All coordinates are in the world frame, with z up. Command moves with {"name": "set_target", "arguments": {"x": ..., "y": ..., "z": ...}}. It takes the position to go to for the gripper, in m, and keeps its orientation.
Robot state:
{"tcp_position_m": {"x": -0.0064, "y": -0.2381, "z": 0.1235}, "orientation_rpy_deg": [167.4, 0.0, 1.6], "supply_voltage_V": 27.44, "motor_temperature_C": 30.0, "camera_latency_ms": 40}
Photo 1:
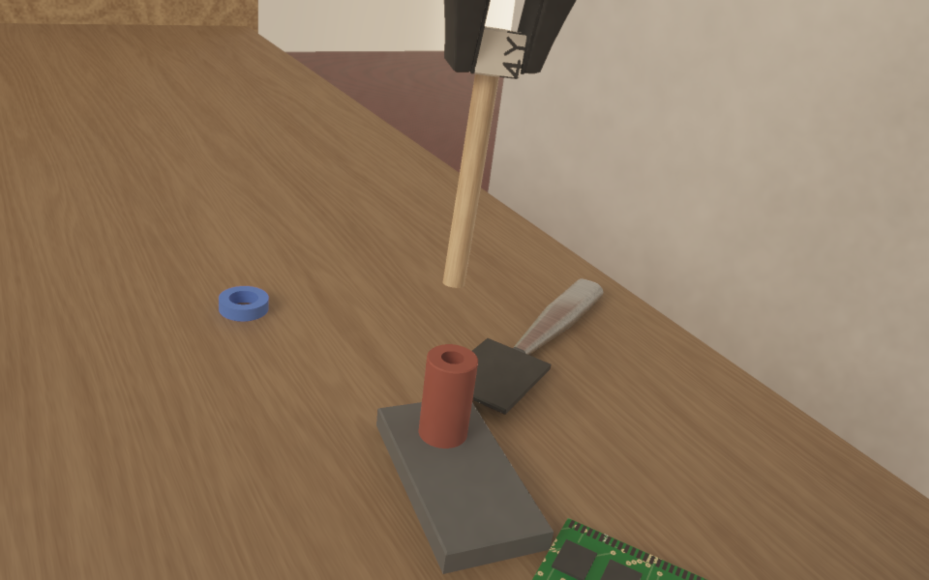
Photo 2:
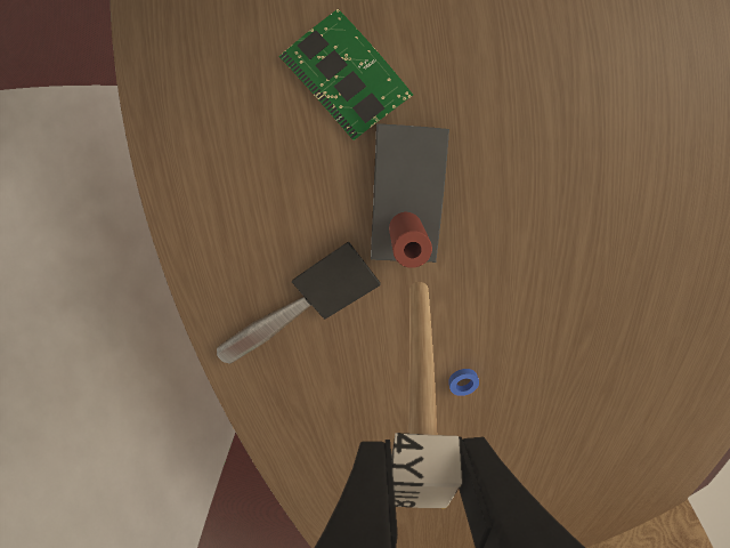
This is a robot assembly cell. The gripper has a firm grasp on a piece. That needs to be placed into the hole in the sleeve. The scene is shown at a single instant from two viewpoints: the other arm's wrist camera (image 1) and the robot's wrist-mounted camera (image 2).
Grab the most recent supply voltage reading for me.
27.44 V
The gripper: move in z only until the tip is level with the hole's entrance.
{"name": "set_target", "arguments": {"x": -0.0064, "y": -0.2381, "z": 0.0997}}
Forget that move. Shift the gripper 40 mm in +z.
{"name": "set_target", "arguments": {"x": -0.0064, "y": -0.2381, "z": 0.1635}}
